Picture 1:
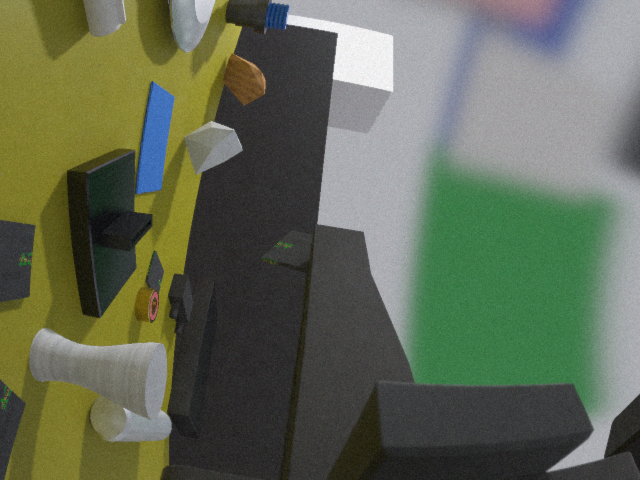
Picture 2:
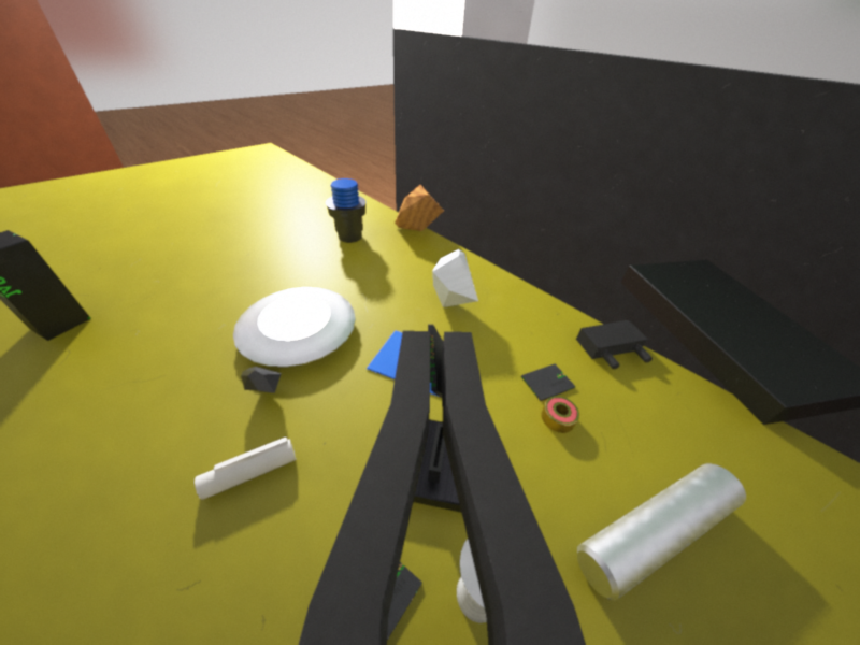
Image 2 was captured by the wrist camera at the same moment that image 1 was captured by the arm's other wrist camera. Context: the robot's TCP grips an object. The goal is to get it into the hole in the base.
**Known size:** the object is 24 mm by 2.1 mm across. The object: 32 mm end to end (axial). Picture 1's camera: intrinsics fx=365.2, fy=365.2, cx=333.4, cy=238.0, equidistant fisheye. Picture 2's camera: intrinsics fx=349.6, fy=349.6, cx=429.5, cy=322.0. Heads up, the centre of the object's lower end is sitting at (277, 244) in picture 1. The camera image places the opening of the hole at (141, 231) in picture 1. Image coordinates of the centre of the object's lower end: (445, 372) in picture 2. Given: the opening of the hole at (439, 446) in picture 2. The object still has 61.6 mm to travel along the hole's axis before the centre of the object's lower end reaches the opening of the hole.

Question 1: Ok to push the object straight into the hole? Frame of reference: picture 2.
Not yet. Swing the object's rear end 9° right and 31° farther from the camera, pivoting on its leading end. Roll it 11° clockwise, as seen from its rear end. Move the object 2 mm right and 1 mm closer to the camera. Then slide it straight in.
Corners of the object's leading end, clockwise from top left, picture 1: (261, 257), (291, 230), (291, 234), (262, 261)
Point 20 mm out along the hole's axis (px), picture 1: (183, 237)
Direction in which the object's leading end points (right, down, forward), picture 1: [-0.91, -0.19, 0.38]
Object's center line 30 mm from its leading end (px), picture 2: (432, 357)
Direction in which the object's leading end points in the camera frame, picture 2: [0.18, 0.31, 0.93]
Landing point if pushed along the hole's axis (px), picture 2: (436, 443)
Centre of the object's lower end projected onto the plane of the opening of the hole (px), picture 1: (142, 227)

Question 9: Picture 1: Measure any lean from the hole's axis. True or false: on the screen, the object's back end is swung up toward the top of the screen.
False

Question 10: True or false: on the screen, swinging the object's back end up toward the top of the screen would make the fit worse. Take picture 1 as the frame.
False
